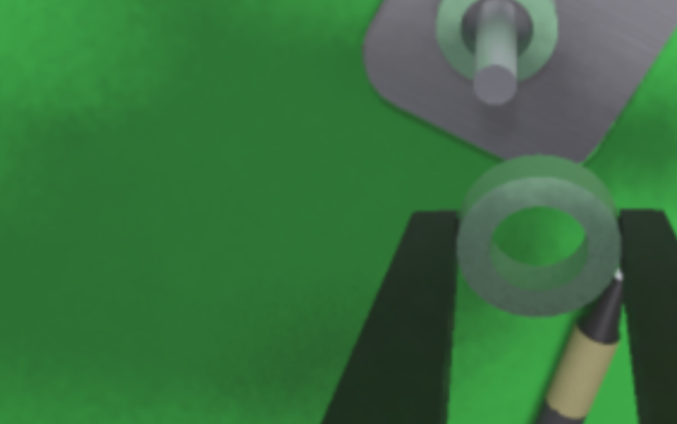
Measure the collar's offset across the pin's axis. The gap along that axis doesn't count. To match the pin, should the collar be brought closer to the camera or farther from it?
Closer

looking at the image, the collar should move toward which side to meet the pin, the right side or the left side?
the left side

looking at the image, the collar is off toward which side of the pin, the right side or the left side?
the right side
